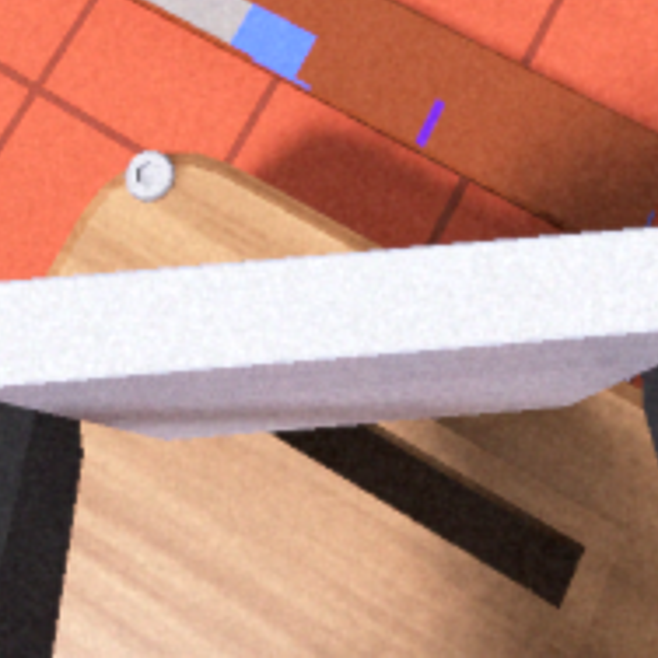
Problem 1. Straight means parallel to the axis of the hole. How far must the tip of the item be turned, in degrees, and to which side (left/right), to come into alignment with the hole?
5.0 degrees, right
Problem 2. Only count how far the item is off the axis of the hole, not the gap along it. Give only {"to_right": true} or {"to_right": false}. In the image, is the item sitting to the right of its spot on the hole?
{"to_right": false}
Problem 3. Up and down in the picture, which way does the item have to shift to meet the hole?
Down
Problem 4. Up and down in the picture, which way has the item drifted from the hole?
Up
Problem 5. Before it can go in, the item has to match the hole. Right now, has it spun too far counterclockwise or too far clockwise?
counterclockwise
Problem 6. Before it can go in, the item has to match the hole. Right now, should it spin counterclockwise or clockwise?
clockwise
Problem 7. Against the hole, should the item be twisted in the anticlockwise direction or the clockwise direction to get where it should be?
clockwise
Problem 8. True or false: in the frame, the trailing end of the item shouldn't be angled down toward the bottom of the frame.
True
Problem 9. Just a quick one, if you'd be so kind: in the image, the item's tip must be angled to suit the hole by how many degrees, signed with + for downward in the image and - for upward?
+2.6°
